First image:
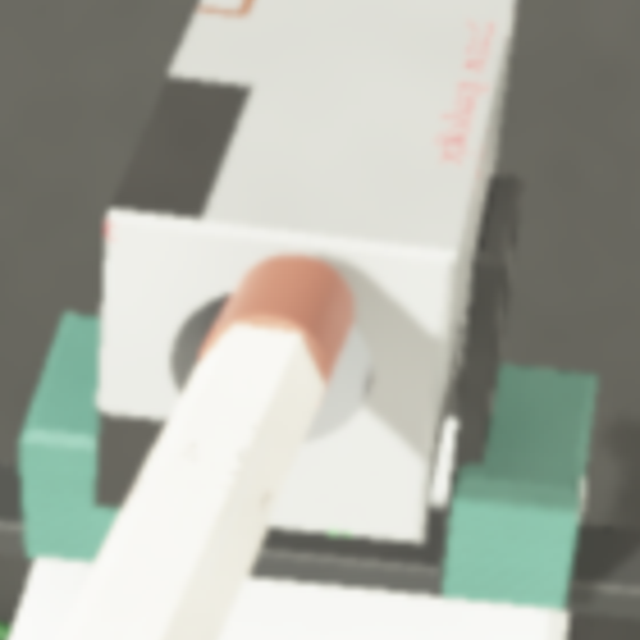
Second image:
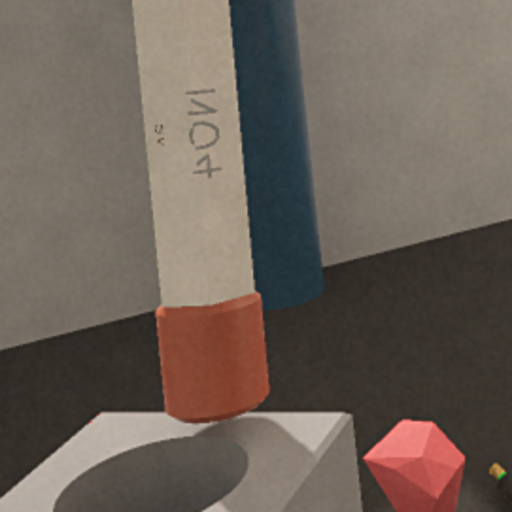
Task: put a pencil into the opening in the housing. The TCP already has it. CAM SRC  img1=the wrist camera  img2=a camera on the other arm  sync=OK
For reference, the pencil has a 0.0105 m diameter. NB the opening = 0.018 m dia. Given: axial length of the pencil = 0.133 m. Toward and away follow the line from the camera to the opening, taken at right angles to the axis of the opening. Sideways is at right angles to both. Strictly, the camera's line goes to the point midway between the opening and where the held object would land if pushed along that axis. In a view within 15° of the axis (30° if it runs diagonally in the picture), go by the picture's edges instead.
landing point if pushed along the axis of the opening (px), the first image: [303, 282]
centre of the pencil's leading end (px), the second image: [219, 408]

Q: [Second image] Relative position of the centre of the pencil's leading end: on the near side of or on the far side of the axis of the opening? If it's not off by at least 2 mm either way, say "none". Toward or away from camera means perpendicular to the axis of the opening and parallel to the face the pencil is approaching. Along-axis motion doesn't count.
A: far side

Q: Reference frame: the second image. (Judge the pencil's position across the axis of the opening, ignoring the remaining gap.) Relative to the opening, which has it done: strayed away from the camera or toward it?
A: away
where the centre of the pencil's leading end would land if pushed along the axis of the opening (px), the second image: [222, 431]
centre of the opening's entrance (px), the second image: [154, 483]
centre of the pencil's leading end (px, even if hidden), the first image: [296, 302]
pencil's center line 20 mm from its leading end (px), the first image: [241, 420]
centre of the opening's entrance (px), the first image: [271, 368]

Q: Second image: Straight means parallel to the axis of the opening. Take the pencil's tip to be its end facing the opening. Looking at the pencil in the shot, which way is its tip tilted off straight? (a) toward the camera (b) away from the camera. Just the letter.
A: a

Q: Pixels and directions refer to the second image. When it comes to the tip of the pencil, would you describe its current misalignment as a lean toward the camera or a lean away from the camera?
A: Toward

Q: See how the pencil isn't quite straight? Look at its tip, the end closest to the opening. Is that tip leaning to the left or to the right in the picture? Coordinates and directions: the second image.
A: Left

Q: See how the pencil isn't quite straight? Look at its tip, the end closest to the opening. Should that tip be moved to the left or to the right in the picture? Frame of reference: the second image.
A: Right
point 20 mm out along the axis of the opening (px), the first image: [223, 521]
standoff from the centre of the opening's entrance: 2.9 mm
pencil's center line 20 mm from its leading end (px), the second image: [203, 237]

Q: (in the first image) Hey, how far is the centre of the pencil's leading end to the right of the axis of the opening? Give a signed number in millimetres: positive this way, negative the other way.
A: +0.4
